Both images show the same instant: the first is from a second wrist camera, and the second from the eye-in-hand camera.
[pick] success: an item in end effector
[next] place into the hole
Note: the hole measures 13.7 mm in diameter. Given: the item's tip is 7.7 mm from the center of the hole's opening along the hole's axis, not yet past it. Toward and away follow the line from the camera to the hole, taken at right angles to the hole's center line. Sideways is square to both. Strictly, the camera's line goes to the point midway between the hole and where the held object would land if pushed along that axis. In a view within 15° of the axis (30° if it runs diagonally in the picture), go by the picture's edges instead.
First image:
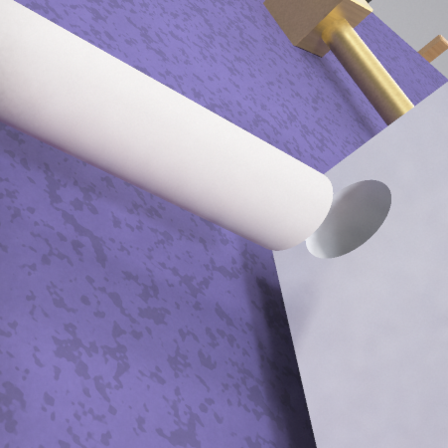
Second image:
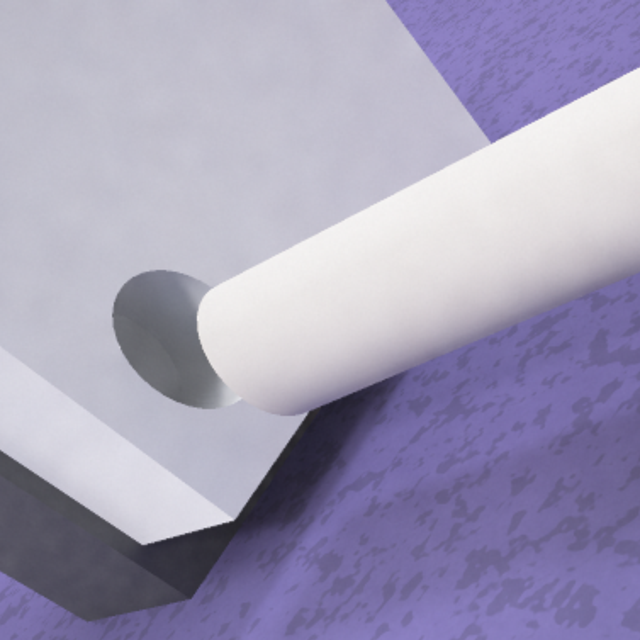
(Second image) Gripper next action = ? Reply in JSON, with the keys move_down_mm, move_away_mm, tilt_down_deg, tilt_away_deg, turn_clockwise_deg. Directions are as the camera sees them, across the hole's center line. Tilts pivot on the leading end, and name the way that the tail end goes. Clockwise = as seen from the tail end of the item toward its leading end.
{"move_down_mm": -3.3, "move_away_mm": -1.0, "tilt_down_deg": 2, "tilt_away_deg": -6, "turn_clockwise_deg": 0}
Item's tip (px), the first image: [291, 211]
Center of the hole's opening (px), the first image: [345, 219]
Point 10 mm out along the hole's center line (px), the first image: [301, 191]
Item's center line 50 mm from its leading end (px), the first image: [32, 77]
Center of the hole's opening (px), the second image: [189, 340]
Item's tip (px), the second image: [265, 350]
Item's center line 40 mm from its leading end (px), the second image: [588, 199]
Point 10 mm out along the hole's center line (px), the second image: [250, 314]
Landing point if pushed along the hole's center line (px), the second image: [219, 368]
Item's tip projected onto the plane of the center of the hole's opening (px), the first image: [324, 232]
